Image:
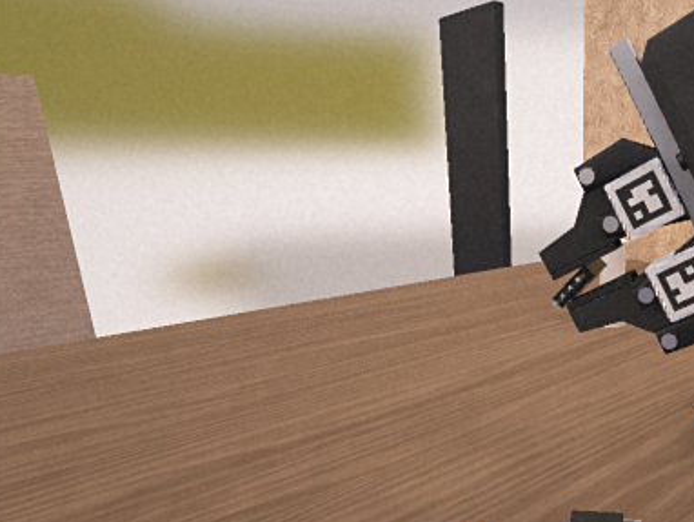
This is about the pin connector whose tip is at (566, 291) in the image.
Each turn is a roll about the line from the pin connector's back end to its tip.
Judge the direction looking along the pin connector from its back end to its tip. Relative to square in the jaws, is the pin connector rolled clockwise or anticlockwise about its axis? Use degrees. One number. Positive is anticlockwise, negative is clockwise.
-18.9
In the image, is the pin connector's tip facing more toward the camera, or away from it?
toward
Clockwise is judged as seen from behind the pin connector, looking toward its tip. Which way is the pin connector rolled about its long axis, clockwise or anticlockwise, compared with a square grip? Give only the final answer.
clockwise
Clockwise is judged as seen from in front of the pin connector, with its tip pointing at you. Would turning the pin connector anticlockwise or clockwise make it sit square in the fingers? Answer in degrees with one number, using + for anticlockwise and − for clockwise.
-18.9
